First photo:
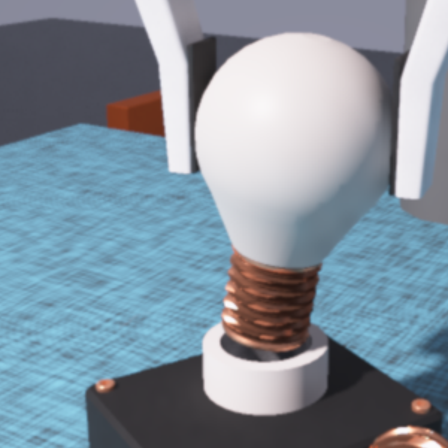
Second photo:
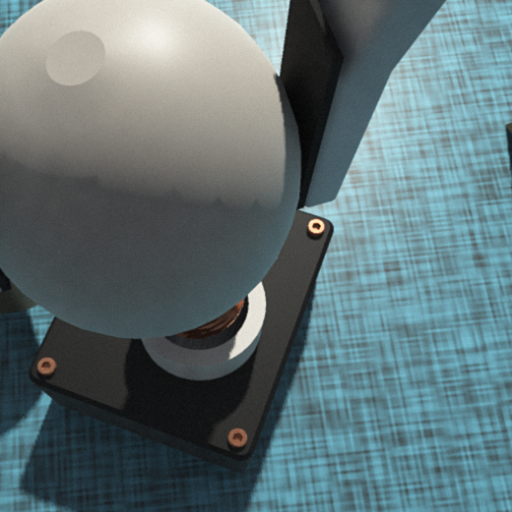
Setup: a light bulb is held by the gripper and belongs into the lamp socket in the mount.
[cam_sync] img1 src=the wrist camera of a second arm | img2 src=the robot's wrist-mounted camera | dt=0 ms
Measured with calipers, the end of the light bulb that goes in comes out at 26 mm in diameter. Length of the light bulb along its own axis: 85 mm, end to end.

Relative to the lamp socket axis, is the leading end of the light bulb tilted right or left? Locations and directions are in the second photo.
right
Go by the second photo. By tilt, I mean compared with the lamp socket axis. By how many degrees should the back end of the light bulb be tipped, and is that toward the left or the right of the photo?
9°, toward the right.
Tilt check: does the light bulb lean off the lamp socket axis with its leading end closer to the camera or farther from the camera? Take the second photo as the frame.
farther
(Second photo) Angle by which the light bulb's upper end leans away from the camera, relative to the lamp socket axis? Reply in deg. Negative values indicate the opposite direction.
-3
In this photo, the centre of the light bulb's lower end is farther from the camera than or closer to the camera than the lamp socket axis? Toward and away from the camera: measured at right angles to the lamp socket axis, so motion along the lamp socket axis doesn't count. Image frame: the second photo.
farther
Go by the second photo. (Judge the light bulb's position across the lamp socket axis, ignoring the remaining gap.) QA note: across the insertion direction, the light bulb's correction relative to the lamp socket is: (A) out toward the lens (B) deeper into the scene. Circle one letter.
A
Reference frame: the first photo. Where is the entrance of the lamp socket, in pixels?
(265,340)
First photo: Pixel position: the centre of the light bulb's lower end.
(264,330)
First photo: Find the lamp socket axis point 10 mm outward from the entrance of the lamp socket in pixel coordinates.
(265,308)
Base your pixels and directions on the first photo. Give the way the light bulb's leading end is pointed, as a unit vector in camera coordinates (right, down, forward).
[-0.18, 0.92, 0.35]
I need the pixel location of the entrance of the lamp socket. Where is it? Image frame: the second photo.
(199,302)
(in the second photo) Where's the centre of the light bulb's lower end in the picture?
(198,294)
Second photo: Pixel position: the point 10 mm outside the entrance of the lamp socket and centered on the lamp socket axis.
(198,287)
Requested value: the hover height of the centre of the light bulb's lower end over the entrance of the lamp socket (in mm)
4 mm
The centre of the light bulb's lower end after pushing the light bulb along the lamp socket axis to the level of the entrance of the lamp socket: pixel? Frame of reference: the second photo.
(198,299)
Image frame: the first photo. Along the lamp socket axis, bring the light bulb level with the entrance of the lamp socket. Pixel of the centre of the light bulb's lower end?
(264,341)
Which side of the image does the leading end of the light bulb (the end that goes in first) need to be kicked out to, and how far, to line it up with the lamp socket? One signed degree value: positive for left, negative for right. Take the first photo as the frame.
-9°
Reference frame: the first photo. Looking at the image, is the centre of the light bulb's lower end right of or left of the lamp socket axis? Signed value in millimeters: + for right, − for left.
0
